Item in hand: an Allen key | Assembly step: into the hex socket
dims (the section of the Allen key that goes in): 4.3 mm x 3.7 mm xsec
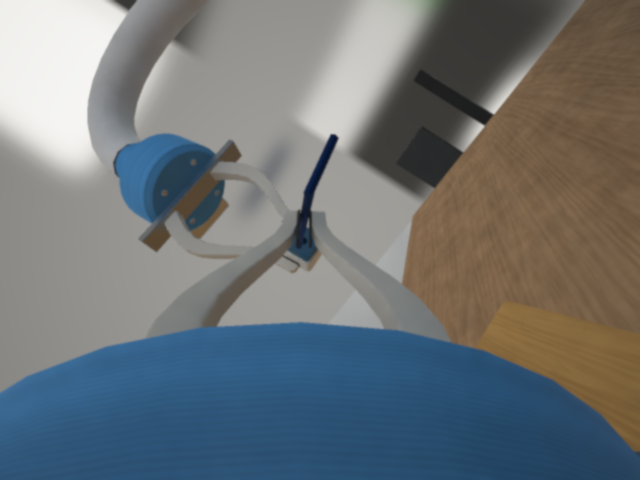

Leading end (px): [298, 246]
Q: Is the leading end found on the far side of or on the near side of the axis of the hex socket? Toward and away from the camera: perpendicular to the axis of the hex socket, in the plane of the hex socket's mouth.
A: Near side
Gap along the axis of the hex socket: 10 mm
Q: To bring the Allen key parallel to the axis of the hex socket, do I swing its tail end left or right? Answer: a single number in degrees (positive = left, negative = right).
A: +6
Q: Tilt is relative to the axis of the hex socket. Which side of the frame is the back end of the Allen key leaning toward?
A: Right
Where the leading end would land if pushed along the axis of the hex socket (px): [299, 252]
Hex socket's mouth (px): [303, 240]
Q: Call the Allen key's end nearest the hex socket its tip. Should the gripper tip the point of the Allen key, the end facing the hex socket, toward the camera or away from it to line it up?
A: Toward the camera
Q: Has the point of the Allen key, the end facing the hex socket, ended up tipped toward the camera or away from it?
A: Away from it
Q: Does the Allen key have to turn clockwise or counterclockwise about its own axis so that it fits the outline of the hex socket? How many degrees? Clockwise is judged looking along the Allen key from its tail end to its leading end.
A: Unclear from this view: probably between 42° clockwise and 4° clockwise. I'd look again from closer, or from another side.
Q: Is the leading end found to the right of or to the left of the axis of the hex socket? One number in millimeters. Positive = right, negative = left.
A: -4
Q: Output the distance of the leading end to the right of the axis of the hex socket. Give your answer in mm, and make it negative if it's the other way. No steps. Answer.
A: -4
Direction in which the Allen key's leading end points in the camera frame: [-0.12, 0.30, 0.95]
